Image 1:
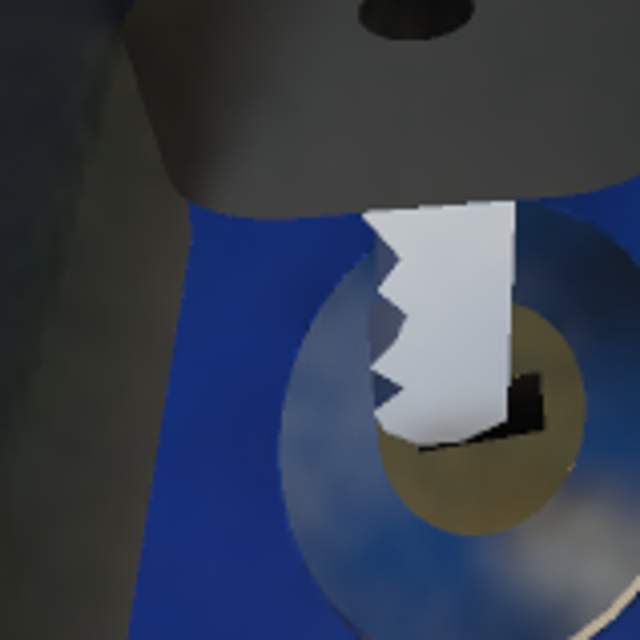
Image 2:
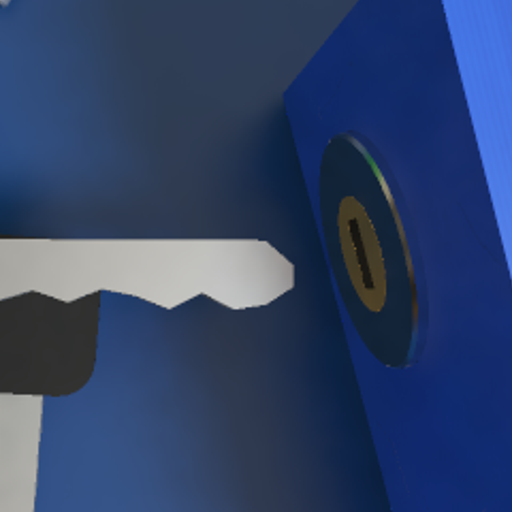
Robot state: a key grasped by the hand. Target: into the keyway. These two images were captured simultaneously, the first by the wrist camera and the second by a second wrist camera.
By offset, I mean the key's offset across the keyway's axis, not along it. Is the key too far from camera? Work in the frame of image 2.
No

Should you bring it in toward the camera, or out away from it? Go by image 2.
Out away from it

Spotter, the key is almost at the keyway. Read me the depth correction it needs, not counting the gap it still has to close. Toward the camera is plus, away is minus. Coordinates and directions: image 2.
-2.9 mm

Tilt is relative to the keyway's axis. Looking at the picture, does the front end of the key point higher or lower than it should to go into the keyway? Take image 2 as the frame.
lower
